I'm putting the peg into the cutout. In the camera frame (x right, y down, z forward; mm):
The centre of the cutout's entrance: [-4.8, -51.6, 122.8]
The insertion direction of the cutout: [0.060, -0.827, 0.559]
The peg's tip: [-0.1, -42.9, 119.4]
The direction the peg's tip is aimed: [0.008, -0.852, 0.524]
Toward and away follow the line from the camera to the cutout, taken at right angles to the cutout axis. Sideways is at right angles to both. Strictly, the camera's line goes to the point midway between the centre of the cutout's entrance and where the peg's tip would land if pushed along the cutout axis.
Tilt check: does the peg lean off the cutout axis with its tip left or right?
left

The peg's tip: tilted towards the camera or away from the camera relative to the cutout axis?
towards

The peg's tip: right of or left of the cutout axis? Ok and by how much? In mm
right, 5.4 mm

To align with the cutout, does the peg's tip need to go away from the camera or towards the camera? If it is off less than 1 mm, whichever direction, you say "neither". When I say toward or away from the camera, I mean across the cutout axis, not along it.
towards
